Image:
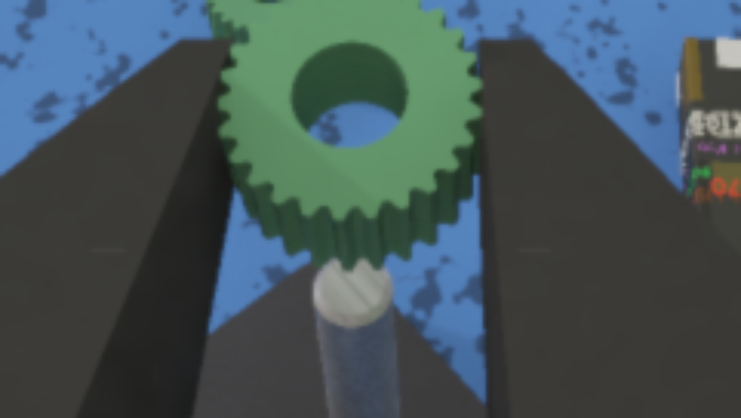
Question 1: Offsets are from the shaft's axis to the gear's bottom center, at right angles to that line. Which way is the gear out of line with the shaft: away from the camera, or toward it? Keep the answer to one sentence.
It is out of line away from the camera.
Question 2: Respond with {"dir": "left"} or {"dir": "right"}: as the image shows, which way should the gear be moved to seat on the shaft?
{"dir": "left"}
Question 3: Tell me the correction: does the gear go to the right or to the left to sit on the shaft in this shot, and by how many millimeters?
To the left, 1.6 millimeters
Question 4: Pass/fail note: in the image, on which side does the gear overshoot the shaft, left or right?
Right
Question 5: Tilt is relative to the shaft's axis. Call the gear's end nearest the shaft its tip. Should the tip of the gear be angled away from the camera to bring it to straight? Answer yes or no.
no
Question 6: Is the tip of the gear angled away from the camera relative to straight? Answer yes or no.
yes
